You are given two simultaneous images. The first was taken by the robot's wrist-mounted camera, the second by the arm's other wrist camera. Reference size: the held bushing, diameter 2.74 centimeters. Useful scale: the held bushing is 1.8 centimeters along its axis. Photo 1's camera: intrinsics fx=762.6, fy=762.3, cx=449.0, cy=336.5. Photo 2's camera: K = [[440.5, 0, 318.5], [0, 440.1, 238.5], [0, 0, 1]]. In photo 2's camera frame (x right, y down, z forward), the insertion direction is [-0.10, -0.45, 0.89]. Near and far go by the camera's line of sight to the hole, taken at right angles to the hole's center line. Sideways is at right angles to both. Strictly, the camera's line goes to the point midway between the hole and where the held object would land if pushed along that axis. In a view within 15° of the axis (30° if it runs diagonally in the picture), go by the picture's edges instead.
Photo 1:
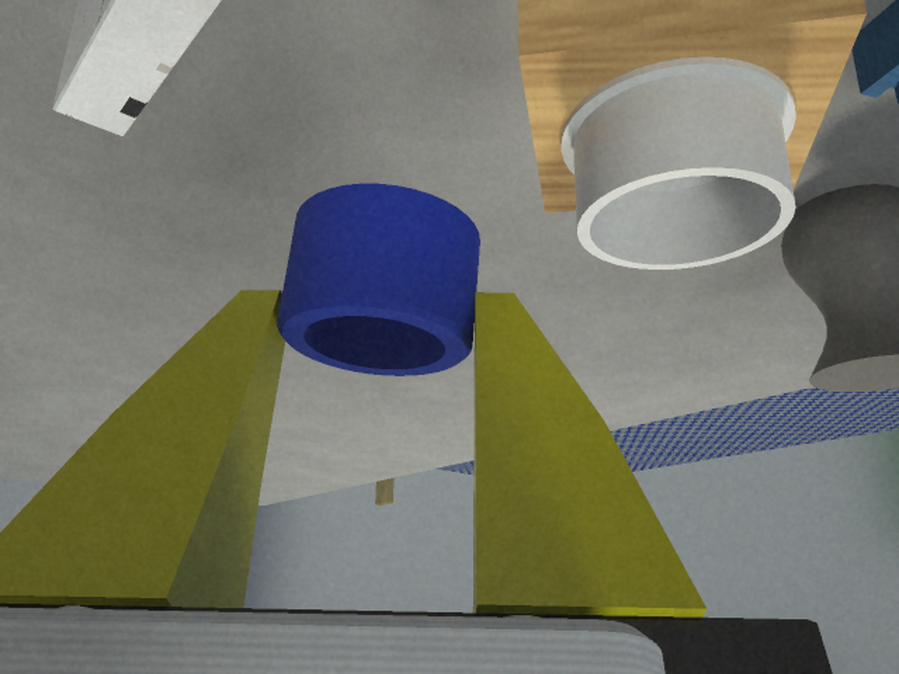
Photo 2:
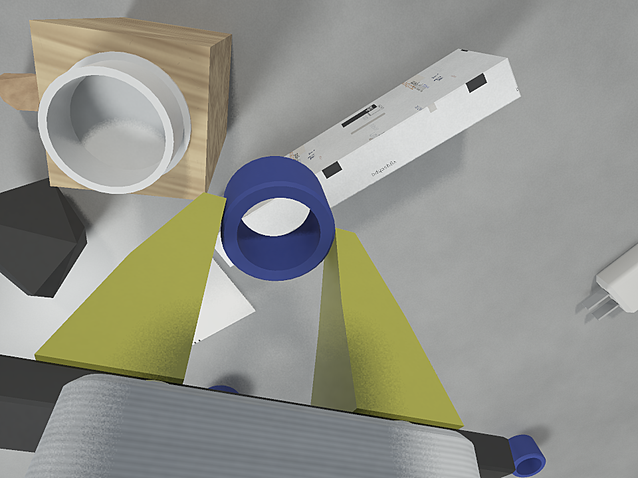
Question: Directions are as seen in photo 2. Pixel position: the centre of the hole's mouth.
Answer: [107, 134]
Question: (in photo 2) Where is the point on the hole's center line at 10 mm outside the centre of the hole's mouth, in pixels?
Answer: [93, 144]
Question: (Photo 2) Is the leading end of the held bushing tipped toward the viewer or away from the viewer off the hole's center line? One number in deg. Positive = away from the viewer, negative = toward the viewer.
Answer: -1
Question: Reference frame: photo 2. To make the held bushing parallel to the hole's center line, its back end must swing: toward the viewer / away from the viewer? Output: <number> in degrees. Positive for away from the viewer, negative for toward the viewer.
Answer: -1
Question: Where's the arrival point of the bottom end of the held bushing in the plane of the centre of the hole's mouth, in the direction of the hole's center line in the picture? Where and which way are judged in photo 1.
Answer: [389, 207]
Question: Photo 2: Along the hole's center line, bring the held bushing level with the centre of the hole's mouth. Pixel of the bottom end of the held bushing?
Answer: [274, 197]
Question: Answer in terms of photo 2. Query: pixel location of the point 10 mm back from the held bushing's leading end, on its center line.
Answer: [277, 221]
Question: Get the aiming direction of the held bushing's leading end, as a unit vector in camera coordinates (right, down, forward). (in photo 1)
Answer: [0.08, -0.92, 0.38]
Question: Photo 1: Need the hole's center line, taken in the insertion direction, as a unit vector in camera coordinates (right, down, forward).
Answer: [0.02, -0.94, 0.34]
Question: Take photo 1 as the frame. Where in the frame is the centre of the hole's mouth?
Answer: [682, 225]
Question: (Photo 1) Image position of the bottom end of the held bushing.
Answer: [388, 235]
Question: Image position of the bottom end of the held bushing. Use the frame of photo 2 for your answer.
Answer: [274, 204]
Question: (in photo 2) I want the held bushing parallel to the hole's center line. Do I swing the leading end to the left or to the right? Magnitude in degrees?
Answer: Right, 4°
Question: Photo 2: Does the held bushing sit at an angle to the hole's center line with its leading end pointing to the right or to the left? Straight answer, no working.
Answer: Left
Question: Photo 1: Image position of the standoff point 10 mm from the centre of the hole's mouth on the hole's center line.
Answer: [688, 284]
